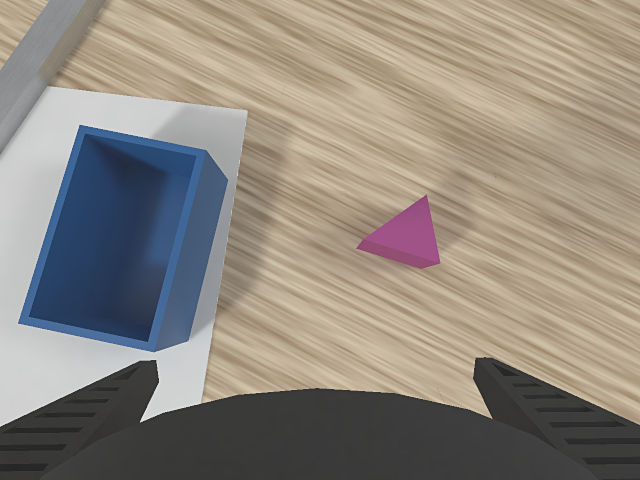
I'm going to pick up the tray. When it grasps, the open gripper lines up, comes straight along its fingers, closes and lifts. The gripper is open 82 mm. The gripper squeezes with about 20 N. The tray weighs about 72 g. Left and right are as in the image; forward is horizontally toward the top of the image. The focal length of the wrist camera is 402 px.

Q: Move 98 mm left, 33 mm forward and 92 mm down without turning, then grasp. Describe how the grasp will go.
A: It's held firmly, and lifts cleanly.
